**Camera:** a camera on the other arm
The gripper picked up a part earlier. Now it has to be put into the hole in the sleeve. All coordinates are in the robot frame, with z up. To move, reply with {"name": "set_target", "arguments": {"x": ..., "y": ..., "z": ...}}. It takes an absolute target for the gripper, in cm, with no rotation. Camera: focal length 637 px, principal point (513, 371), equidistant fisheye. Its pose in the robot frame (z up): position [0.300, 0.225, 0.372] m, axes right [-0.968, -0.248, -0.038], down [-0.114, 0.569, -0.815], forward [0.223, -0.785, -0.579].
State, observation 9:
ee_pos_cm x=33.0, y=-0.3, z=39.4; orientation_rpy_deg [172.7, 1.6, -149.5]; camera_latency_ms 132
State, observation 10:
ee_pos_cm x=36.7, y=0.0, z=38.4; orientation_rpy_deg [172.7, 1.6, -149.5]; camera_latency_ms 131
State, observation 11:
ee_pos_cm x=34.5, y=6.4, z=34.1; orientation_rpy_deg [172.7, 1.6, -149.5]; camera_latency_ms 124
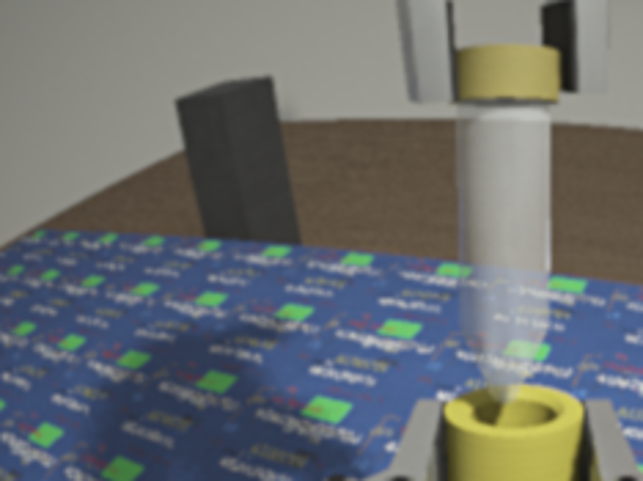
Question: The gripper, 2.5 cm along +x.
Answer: {"name": "set_target", "arguments": {"x": 37.0, "y": 6.4, "z": 34.1}}
